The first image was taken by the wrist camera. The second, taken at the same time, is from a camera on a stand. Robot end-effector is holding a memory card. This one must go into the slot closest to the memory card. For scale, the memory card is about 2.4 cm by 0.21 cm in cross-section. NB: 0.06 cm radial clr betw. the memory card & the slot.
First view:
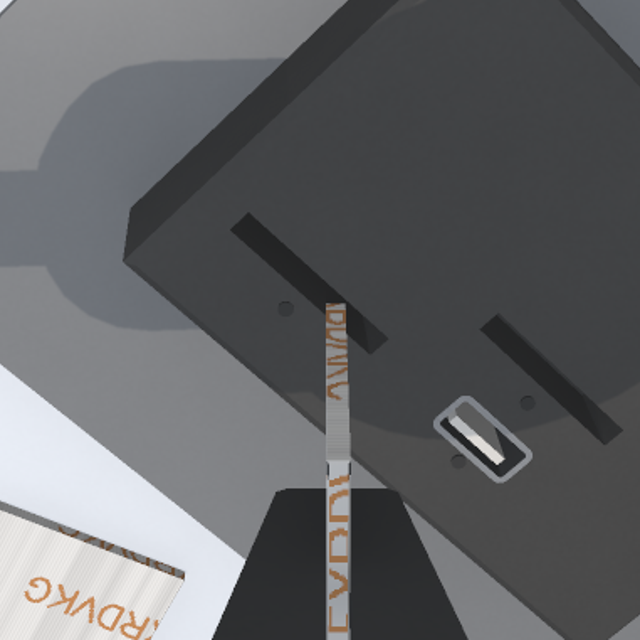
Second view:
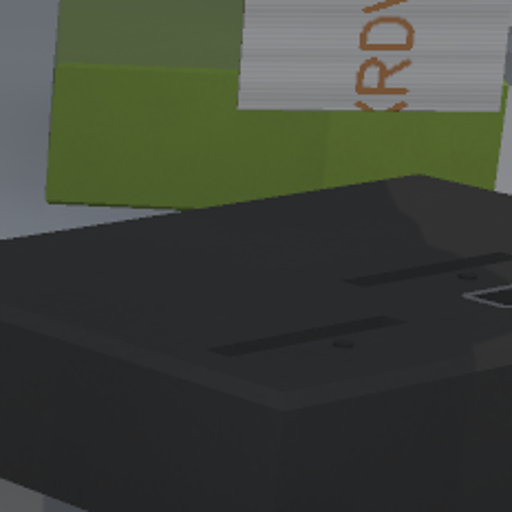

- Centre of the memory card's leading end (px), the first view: (335, 401)
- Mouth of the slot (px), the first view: (310, 285)
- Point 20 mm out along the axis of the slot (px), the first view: (321, 366)
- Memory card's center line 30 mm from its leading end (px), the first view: (338, 565)
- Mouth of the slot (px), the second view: (307, 335)
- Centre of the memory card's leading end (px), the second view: (366, 109)
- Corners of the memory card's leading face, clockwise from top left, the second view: (236, 105), (497, 107), (499, 113), (237, 110)
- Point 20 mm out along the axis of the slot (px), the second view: (331, 135)
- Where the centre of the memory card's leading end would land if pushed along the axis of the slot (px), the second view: (339, 334)
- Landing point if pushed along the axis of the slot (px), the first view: (322, 307)
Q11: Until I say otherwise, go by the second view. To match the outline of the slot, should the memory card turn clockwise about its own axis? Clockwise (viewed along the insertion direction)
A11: No
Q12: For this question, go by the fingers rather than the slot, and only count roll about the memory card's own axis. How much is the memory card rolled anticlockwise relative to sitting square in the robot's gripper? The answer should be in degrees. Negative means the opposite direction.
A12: 0
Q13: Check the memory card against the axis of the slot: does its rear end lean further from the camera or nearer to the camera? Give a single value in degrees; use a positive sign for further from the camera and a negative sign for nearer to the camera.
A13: -4
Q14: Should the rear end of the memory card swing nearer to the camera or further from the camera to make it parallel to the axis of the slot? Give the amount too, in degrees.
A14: Further, 4°
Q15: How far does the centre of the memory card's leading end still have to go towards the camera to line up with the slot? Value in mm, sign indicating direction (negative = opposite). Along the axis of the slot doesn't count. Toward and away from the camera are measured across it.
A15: 1.7
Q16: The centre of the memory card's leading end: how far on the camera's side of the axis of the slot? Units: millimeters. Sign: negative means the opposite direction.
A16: -1.7
